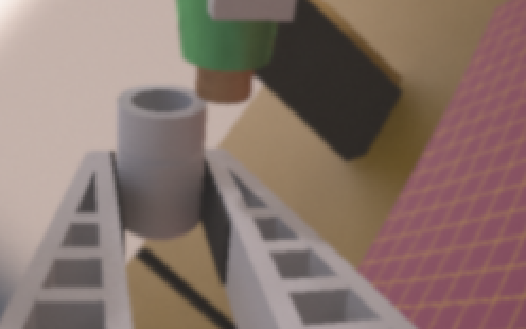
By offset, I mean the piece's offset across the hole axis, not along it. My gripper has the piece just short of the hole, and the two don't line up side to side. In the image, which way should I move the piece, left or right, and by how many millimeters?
Left, 10.2 mm
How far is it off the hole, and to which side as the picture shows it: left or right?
10.2 mm to the right
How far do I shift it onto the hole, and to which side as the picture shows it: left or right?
10.2 mm to the left
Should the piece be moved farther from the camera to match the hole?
Yes
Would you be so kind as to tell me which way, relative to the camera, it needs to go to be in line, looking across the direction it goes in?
Away from the camera
